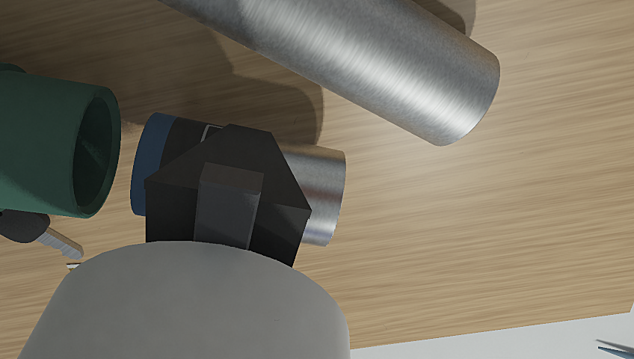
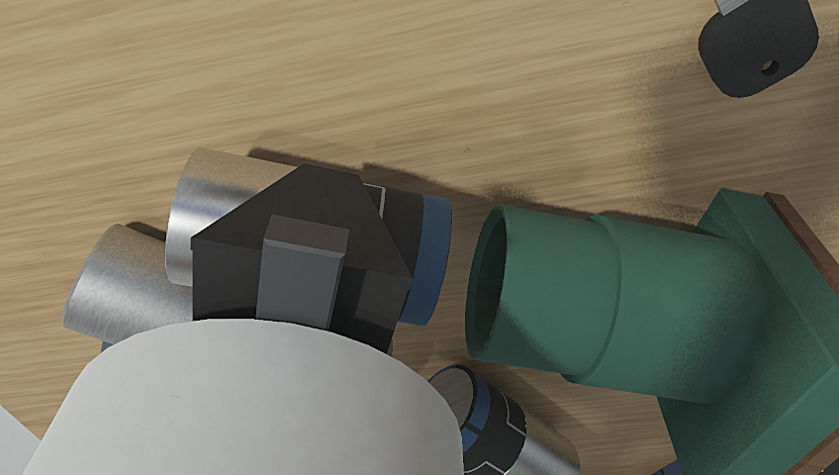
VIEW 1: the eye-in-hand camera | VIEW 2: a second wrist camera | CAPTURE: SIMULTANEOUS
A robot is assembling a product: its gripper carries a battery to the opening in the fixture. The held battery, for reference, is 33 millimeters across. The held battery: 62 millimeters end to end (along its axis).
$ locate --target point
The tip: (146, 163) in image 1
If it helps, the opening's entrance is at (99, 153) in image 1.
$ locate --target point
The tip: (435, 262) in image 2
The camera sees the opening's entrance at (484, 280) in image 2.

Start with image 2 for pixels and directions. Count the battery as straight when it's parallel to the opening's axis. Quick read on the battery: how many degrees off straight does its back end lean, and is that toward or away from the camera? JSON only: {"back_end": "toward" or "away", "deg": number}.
{"back_end": "toward", "deg": 2.4}
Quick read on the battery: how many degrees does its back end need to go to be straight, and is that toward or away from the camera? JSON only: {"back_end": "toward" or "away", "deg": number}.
{"back_end": "away", "deg": 2.4}
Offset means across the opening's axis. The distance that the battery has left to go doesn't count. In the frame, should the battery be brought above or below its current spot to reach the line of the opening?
Below
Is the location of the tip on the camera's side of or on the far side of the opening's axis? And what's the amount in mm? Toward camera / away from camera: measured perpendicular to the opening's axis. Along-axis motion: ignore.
0.6 mm to the camera's side
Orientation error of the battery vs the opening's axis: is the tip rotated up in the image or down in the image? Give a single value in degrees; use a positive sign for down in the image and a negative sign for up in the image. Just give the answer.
0.9
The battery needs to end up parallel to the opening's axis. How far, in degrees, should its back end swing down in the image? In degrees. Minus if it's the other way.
0.9
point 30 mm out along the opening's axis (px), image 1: (199, 168)
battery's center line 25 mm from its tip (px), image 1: (226, 178)
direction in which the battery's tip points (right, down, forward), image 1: [-0.97, -0.19, -0.16]
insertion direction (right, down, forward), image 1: [-0.98, -0.15, -0.15]
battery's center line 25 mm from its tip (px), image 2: (337, 243)
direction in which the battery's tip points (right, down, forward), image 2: [0.97, 0.19, 0.16]
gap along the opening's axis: 13.5 mm
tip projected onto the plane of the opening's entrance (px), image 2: (486, 271)
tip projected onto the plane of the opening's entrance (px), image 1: (101, 156)
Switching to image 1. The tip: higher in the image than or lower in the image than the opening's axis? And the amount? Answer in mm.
1.0 mm lower
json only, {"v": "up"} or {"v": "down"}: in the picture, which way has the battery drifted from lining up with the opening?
{"v": "down"}
